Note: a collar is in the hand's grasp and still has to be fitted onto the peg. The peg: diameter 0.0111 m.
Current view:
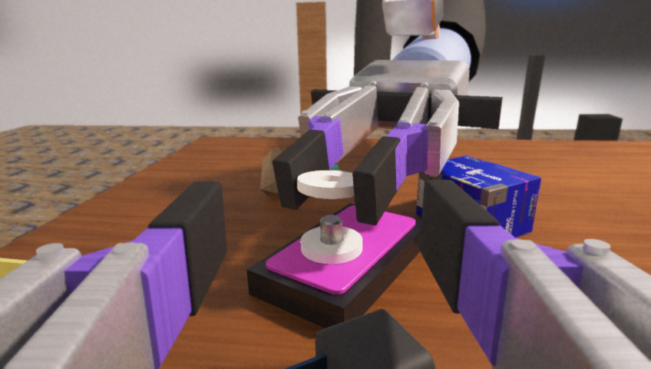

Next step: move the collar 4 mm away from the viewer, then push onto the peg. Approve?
No. Tilt the collar's top 2° to the left and 4° toward the viewer, pivoting on its lower end. Then make that move, and guide it straight on.
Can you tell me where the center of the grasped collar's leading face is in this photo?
[330, 189]
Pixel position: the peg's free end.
[331, 218]
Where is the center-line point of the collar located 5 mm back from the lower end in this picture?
[331, 178]
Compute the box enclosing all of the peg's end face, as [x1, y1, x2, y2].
[322, 214, 340, 222]
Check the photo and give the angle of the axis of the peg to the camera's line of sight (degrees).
65°
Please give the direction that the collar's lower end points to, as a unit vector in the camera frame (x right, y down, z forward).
[-0.02, 0.96, 0.27]
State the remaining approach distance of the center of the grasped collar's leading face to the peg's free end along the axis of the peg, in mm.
17 mm
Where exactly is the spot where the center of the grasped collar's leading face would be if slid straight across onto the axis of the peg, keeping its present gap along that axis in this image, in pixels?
[330, 186]
